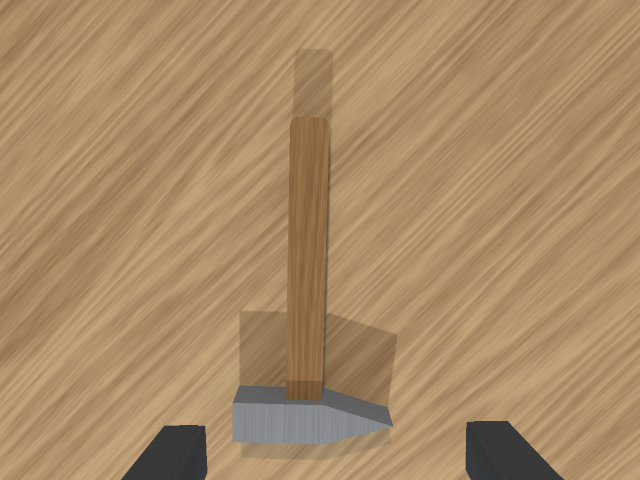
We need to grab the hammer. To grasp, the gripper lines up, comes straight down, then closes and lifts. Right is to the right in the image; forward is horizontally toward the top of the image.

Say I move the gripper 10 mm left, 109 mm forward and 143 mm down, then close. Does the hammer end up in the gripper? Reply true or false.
false

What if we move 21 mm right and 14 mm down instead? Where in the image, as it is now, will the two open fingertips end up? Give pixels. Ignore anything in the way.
(288, 423) and (523, 420)

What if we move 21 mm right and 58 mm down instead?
(294, 367) and (474, 364)

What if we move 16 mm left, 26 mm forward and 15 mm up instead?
(119, 379) and (418, 374)

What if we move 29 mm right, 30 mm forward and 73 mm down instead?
(317, 282) and (487, 280)
